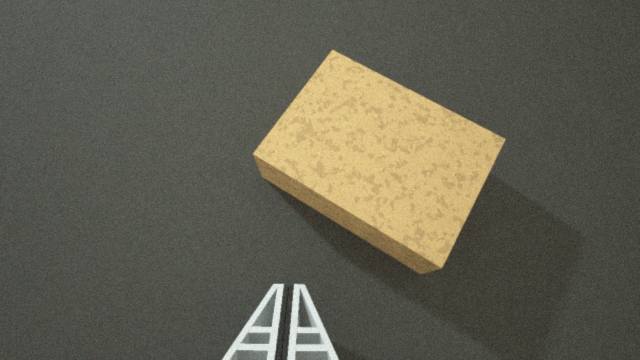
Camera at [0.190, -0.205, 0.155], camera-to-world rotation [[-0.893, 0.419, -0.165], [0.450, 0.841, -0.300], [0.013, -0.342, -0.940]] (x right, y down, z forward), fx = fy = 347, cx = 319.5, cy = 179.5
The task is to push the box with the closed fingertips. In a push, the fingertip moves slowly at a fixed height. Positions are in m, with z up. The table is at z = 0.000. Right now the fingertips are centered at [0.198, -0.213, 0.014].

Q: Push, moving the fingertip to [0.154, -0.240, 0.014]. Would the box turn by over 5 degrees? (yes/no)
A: no

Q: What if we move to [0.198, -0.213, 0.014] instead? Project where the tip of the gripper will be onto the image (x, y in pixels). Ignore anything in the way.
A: [289, 296]

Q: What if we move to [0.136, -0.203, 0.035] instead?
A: [458, 239]

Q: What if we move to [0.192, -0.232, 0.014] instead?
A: [282, 244]

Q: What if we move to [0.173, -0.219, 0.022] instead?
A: [340, 250]

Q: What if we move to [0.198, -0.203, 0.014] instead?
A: [300, 321]
